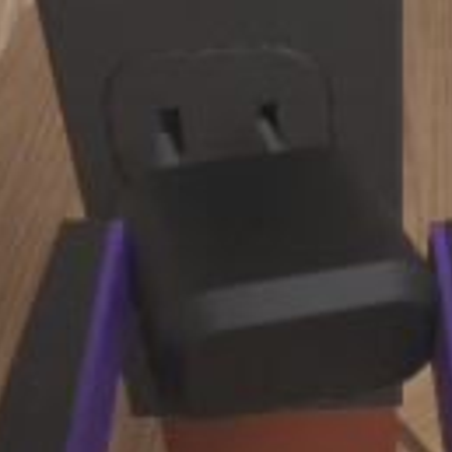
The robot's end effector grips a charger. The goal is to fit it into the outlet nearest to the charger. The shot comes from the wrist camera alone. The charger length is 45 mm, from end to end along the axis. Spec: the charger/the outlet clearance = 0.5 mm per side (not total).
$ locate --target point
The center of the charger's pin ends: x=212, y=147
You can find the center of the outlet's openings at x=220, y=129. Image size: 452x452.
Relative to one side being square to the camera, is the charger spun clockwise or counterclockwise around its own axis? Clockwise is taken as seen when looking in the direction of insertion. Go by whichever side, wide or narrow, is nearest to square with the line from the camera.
clockwise

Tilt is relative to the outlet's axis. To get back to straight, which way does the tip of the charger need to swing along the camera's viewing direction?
Toward the camera

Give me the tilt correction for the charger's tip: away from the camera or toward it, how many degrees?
Toward the camera, 8°

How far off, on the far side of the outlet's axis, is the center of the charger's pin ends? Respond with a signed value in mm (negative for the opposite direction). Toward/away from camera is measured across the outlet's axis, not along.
0
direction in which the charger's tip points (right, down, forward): [-0.26, -0.54, 0.80]
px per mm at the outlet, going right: 7.6
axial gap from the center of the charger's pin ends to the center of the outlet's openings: 5 mm
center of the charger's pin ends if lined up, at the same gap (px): x=218, y=151
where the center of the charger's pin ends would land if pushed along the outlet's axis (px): x=214, y=125
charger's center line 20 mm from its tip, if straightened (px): x=203, y=245
